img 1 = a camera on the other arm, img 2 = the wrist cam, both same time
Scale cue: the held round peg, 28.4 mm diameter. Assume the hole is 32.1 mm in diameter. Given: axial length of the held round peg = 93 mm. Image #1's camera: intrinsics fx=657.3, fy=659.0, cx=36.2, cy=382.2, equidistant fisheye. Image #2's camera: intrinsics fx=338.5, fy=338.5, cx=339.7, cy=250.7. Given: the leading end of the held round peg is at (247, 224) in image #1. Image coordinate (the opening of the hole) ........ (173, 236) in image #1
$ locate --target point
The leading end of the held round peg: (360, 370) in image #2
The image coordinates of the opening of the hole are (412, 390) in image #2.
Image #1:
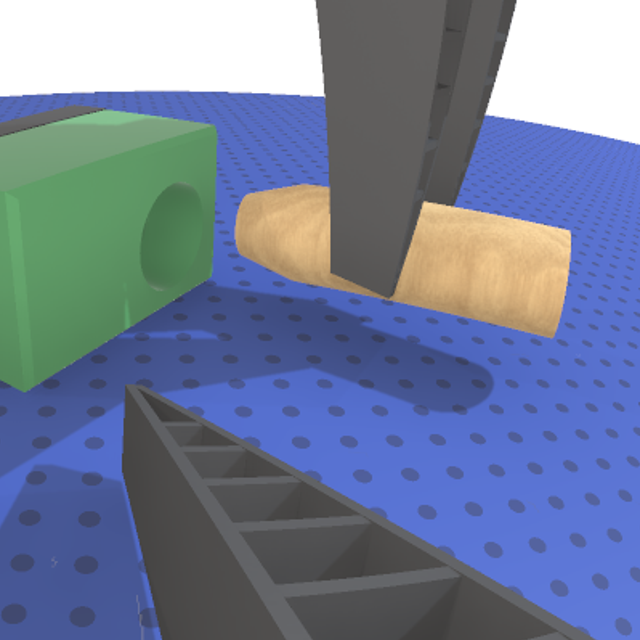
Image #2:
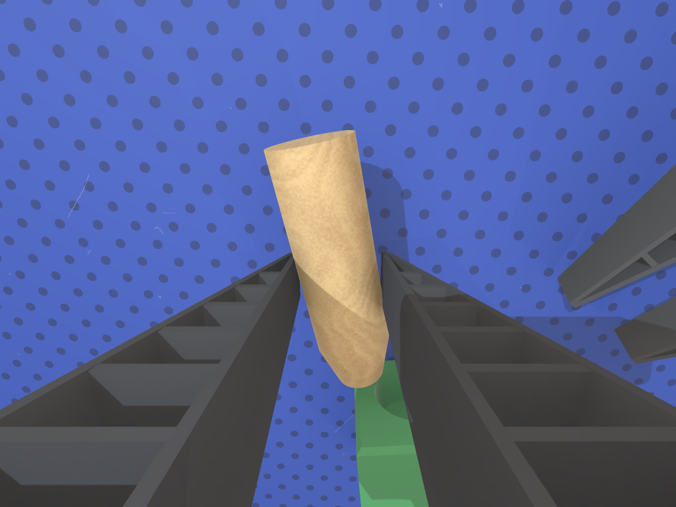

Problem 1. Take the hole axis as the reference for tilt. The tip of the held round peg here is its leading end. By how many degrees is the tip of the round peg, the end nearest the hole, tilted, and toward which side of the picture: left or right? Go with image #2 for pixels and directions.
6° to the right
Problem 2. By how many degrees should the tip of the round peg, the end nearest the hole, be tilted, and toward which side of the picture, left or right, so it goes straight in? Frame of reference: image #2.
6° to the left
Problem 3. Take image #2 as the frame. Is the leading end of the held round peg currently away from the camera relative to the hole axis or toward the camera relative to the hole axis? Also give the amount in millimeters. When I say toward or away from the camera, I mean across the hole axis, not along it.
toward, 2.4 mm
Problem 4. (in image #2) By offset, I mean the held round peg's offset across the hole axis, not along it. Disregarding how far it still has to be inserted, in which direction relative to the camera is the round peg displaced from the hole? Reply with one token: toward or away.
toward
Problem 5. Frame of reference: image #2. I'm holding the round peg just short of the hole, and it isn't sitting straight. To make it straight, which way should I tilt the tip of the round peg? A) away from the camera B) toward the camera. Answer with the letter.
B
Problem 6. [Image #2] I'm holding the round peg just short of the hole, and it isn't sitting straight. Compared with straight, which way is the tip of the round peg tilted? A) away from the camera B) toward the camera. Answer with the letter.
A
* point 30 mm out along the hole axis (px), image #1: (266, 264)
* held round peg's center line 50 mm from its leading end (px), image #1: (411, 252)
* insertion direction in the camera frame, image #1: [-0.70, -0.35, 0.62]
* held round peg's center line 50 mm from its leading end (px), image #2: (336, 264)
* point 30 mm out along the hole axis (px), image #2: (411, 329)
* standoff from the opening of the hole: 12.4 mm
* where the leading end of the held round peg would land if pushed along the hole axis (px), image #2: (362, 394)
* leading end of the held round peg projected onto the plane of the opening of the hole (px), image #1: (212, 215)
